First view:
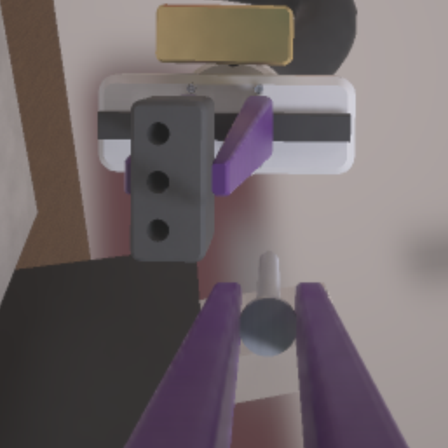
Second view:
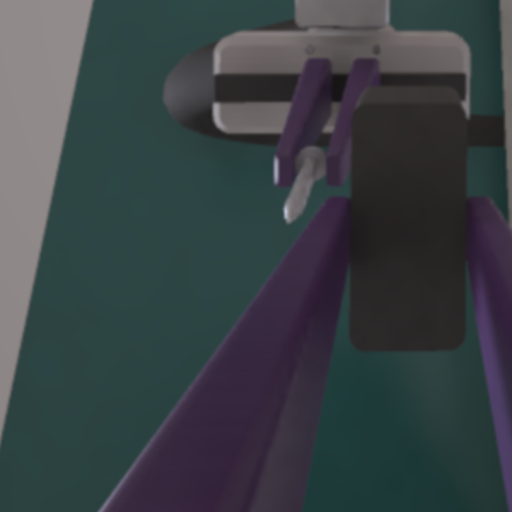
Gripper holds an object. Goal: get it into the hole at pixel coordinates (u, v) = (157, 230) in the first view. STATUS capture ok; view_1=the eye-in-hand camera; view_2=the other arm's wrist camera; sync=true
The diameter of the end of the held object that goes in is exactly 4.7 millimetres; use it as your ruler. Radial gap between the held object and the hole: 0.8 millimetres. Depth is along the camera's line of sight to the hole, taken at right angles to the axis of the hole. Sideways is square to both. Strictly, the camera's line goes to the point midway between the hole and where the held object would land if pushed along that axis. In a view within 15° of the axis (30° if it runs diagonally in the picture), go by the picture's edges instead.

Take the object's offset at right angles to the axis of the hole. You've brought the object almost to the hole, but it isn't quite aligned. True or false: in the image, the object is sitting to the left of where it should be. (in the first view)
False

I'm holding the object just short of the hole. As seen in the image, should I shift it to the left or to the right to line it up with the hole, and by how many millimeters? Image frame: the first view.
To the left, 28.4 mm

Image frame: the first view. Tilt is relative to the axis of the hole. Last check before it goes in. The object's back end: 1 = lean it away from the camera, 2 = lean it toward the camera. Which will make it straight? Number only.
1

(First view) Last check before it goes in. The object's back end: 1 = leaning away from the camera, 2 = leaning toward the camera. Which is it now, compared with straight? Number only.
2

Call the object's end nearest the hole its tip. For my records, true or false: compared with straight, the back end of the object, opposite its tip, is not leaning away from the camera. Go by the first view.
True

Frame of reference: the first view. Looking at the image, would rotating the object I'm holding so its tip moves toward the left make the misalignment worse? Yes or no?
Yes

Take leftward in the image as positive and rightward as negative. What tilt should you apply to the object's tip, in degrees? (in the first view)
-2°
